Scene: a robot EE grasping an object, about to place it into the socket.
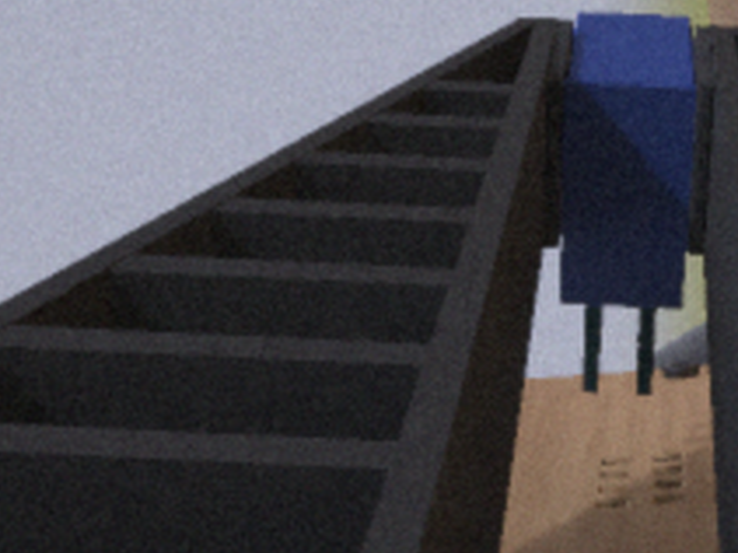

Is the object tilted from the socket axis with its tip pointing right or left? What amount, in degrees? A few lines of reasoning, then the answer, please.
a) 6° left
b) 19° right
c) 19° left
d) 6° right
Tip at [619, 350]
30 mm back along its center line: [631, 62]
If it were straight, that would be at [596, 48]
The difference has a component of 33.3 px right
At about 10.53 px/mm, that's 33.3 / 10.53 = 3.2 mm
Its tail end leans asin(3.2 / 30) = 6° that way, so its tip points left
Final answer: a

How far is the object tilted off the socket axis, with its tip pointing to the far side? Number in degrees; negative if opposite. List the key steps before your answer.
If it were straight, the object would be seen about 81° from end-on
It's seen about 61° from end-on
Its tail end leans 81 - 61 = 20° to the near side, so its tip points to the far side
Final answer: 20

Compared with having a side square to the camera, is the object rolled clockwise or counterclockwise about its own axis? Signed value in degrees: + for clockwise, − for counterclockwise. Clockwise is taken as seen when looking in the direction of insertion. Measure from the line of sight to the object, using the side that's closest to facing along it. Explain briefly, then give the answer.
Across its tip, its midline runs from [585, 349] to [652, 352]
Square to the camera, that would run from [585, 349] to [652, 352]
So it's rolled about 0°
Final answer: 0

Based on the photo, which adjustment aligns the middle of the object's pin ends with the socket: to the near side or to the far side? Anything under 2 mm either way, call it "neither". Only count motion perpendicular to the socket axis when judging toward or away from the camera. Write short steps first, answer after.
Tip at [619, 350], socket at [642, 478]
Gap along the axis ≈ 10.8 mm
Pushed straight in, it lands at [626, 458]
Its miss has a component of 21.4 px to the far side
Scale that way ≈ 2.53 px/mm
Offset = 21.4 / 2.53 = 8.5 mm
Final answer: Near side
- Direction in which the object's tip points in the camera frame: [-0.04, 0.92, 0.38]
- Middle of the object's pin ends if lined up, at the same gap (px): [633, 364]
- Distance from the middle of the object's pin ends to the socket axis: 8.5 mm
